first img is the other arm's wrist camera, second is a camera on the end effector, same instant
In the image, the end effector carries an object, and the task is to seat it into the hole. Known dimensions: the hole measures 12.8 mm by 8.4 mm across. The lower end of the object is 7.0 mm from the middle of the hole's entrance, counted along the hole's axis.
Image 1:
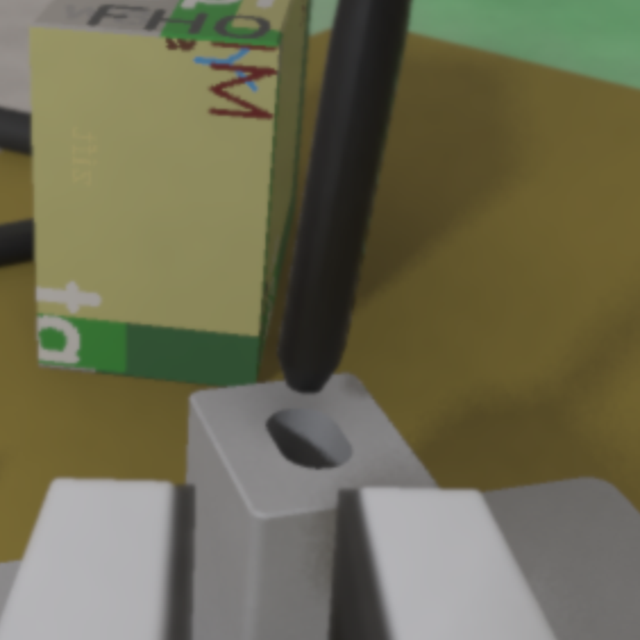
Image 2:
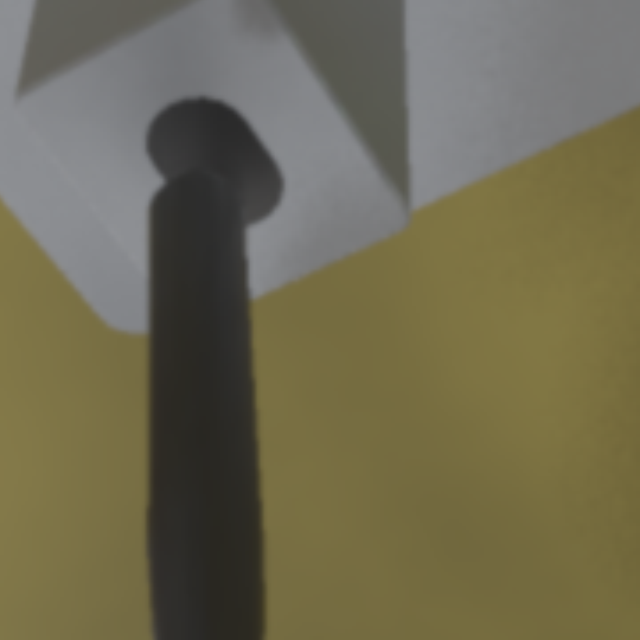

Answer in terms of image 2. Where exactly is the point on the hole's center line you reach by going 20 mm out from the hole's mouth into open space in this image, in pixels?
[201, 333]

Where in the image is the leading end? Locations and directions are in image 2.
[196, 208]

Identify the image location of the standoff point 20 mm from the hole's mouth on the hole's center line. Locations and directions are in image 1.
[324, 279]

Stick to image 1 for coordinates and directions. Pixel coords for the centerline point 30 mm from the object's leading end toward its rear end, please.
[353, 121]

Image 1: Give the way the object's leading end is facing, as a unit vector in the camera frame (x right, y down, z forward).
[-0.12, 0.84, 0.52]

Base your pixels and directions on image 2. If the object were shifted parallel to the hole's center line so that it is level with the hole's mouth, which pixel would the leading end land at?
[201, 153]

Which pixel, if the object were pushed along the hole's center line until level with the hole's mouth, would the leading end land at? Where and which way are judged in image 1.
[301, 431]

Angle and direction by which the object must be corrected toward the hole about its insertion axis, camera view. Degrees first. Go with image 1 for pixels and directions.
30° counterclockwise

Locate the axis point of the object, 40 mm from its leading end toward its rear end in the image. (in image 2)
[207, 595]

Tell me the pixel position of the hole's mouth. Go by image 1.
[308, 437]

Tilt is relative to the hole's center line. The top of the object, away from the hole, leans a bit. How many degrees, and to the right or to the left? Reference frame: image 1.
4° to the right

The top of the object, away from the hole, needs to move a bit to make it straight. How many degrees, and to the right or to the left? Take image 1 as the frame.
4° to the left

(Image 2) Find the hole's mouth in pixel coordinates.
[215, 165]

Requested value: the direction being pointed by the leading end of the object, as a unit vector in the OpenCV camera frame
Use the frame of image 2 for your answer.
[0.01, -0.72, 0.69]

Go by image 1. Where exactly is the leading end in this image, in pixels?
[306, 378]

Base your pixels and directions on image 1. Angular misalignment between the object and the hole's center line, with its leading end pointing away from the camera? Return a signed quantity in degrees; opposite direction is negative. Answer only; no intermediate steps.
-1

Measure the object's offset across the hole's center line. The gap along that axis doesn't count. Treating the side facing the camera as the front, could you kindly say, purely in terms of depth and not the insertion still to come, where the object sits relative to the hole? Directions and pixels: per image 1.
Behind it
